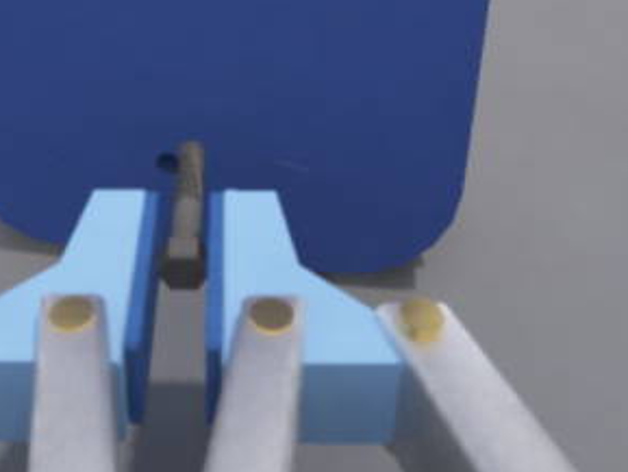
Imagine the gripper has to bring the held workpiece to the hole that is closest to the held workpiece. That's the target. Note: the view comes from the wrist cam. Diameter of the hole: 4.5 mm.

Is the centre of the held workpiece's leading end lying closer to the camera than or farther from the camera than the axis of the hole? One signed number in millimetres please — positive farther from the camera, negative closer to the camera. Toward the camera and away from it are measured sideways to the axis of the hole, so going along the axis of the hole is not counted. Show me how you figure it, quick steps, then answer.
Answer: Tip at (192, 151), hole at (168, 164)
Gap along the axis ≈ 7.7 mm
Pushed straight in, it lands at (201, 126)
Its miss has a component of 46.8 px closer to the camera
Scale that way ≈ 5.05 px/mm
Offset = 46.8 / 5.05 = 9.3 mm
=> -9.3
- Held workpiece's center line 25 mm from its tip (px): (184, 263)
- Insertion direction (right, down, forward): [0.16, -0.40, 0.90]
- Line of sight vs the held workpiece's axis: 35 degrees
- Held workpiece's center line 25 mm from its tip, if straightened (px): (154, 252)
